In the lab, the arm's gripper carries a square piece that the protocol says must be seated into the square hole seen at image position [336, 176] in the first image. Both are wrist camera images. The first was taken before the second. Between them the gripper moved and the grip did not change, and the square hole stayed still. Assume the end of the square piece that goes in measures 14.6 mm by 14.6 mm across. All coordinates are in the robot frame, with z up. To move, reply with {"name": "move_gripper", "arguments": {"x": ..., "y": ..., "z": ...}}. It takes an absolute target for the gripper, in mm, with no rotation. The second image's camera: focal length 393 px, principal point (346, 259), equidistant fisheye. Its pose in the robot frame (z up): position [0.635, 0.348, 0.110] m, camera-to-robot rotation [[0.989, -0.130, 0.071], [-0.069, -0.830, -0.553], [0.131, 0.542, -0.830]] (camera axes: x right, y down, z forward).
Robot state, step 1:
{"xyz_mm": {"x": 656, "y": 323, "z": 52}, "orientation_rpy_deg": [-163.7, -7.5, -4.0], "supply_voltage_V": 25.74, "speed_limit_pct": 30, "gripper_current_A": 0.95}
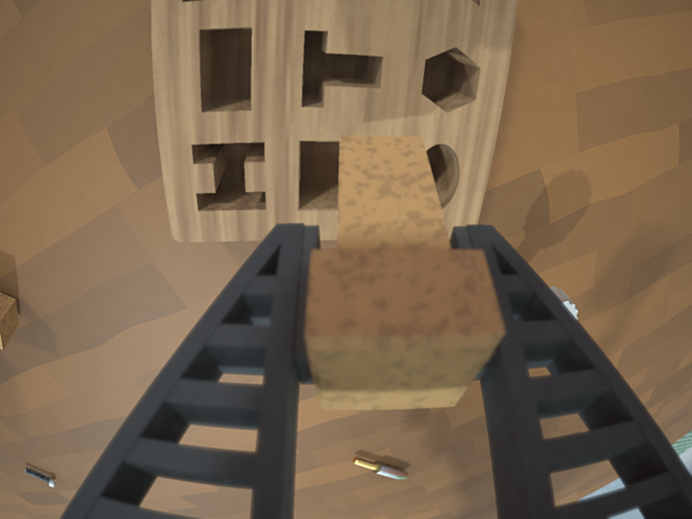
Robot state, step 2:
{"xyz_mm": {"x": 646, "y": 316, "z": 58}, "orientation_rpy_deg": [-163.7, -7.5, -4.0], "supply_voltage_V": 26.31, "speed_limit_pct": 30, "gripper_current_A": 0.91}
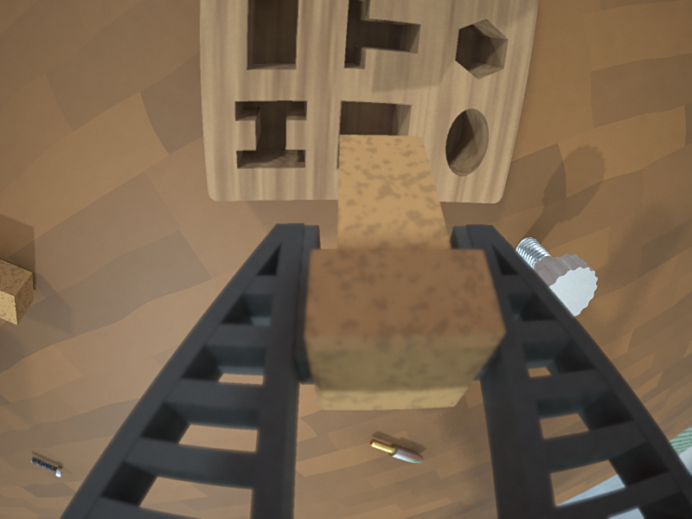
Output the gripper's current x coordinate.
646
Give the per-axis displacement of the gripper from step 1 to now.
{"x": -10, "y": -7, "z": 6}
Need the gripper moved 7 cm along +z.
{"name": "move_gripper", "arguments": {"x": 646, "y": 316, "z": 128}}
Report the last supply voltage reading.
26.31 V
